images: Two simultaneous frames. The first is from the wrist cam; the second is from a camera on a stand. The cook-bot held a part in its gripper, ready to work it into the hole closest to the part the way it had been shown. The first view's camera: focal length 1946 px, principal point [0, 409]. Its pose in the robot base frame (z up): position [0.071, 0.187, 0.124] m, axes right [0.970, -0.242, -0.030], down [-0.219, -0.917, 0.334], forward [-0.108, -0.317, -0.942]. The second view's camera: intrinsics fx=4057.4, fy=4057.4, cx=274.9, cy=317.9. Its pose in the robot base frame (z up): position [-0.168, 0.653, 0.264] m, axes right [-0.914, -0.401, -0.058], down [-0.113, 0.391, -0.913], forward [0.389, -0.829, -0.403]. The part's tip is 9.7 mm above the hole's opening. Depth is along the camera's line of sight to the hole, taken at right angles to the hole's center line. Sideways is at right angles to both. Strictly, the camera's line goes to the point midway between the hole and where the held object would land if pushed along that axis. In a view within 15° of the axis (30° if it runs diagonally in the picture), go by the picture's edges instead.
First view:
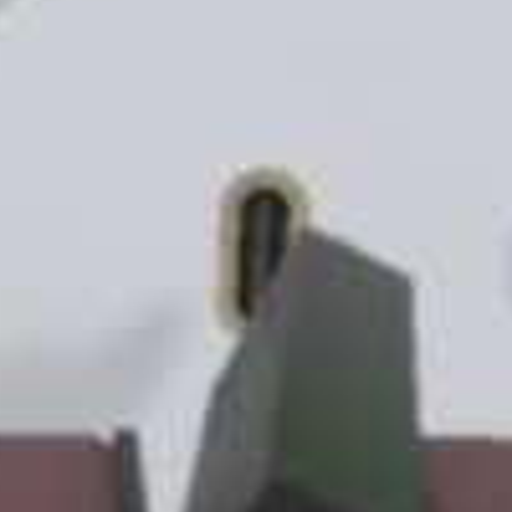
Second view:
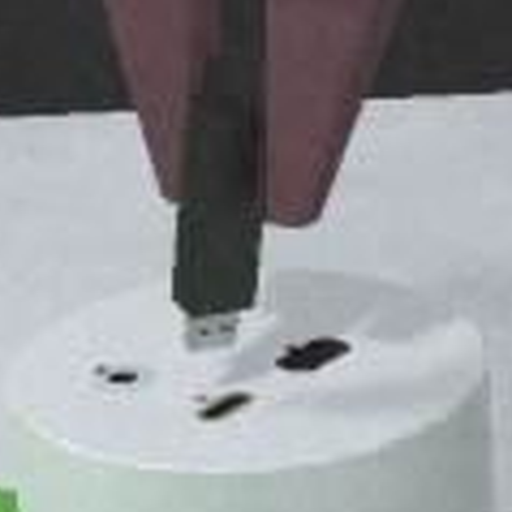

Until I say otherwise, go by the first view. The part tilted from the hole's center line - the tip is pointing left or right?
right

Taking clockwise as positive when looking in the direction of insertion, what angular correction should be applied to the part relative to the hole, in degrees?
-24°

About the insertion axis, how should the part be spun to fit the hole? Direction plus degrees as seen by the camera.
CCW 24°

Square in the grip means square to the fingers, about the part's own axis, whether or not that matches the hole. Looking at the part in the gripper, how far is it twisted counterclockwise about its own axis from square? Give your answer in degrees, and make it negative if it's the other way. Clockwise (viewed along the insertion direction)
-24

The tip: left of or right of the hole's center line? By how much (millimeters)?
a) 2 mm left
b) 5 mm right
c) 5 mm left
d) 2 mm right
d
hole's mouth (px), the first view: [261, 256]
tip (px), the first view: [313, 298]
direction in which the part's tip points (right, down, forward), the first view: [0.18, -0.35, 0.92]
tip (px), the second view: [209, 345]
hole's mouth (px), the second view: [225, 406]
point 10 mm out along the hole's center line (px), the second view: [220, 346]
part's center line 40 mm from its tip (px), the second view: [229, 104]
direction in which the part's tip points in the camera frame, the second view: [-0.08, 0.88, 0.47]
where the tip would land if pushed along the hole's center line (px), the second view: [214, 404]
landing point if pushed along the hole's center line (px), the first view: [294, 254]
